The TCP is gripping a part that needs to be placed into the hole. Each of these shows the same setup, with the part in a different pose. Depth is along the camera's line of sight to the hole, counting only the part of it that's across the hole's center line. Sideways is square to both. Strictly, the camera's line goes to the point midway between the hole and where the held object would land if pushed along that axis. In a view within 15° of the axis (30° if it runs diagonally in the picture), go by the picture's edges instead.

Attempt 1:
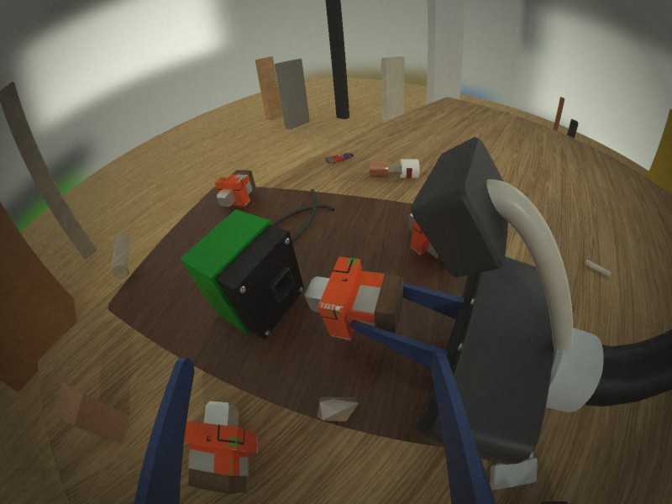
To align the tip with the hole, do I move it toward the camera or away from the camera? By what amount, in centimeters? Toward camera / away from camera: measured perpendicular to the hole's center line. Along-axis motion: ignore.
Away, 0.6 cm
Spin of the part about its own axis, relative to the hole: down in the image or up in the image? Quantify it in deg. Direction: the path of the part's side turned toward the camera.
Down, 2 deg
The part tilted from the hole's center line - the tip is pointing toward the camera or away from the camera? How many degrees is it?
0 deg
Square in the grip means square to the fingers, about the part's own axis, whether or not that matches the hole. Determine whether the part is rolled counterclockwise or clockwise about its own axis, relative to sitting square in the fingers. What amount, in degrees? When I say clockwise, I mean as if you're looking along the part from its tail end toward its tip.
Counterclockwise, 1 deg
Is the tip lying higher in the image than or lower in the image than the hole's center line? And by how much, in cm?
Higher, 0.3 cm

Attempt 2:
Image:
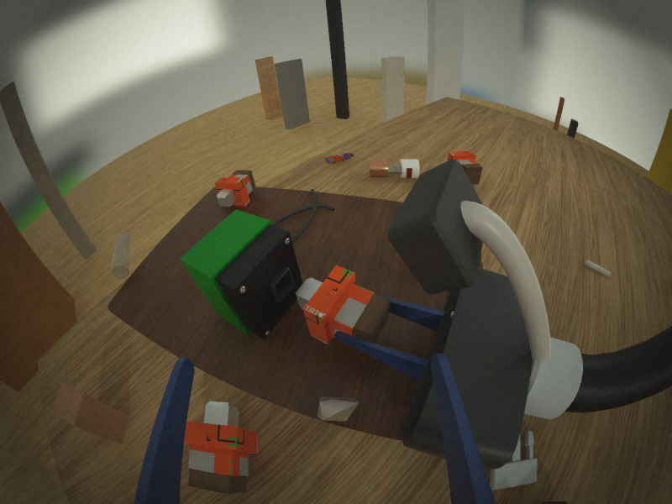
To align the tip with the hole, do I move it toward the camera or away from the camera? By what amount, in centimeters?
Toward, 0.1 cm
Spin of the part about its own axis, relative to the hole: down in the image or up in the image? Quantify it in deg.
0 deg
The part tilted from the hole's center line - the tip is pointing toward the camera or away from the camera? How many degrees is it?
Toward, 1 deg
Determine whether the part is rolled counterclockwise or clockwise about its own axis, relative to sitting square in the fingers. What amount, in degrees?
0 deg
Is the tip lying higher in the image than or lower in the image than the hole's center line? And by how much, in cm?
Higher, 0.2 cm

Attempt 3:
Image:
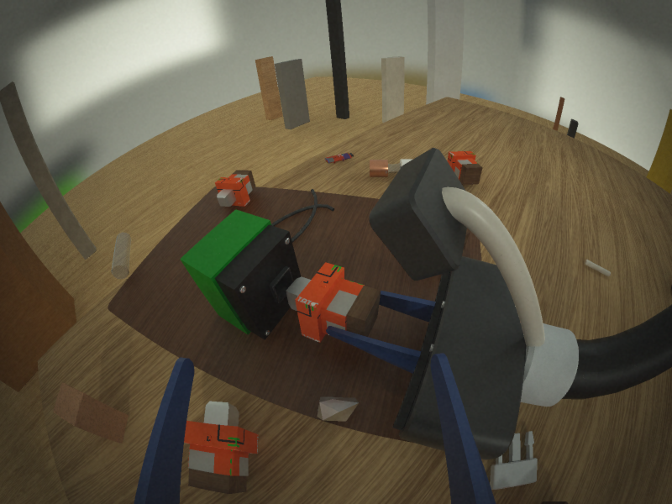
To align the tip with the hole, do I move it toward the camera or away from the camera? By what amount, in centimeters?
Away, 0.1 cm
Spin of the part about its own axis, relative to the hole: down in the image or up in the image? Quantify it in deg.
Up, 9 deg
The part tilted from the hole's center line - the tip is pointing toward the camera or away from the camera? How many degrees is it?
Toward, 1 deg
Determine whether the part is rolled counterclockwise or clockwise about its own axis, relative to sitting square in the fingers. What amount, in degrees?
Clockwise, 9 deg
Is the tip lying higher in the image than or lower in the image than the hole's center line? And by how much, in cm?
Lower, 0.1 cm
